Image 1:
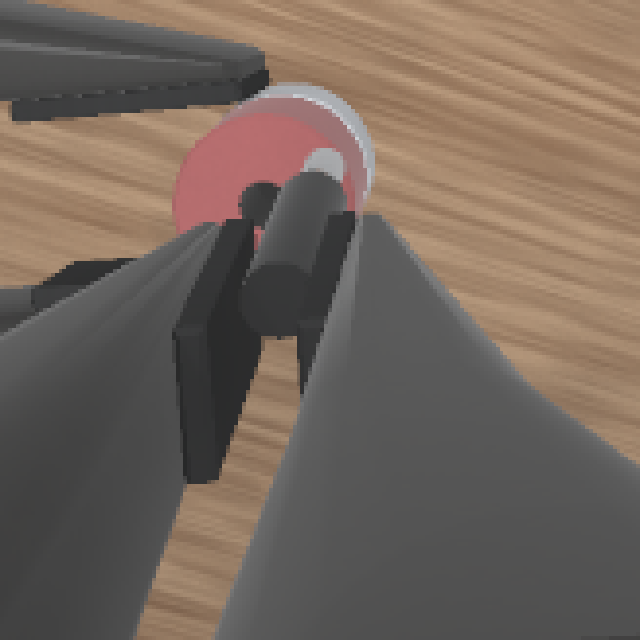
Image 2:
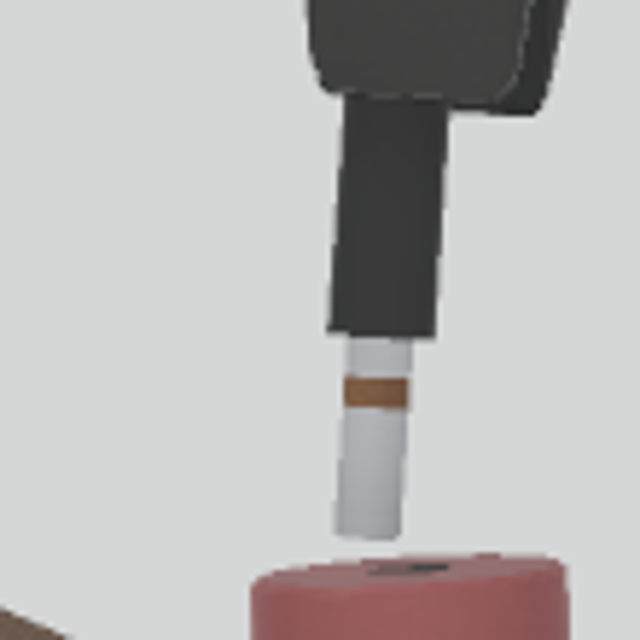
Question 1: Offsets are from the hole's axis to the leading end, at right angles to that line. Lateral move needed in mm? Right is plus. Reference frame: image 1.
-6.1 mm

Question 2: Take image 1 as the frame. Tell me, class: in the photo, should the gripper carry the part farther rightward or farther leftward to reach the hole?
It should carry it farther leftward.

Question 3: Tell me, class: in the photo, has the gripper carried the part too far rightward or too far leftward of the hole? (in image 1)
It has carried it too far rightward.

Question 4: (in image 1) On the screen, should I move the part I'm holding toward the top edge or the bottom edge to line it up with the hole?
bottom

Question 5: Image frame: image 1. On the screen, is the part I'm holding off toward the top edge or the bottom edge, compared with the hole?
top

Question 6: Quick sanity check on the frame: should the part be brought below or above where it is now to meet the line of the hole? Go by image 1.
Below

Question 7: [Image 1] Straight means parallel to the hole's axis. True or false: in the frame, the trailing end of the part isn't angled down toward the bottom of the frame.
False

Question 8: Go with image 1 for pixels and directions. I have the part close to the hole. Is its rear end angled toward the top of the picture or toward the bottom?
Bottom

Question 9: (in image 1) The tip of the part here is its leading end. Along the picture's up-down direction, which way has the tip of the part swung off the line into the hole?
Upward
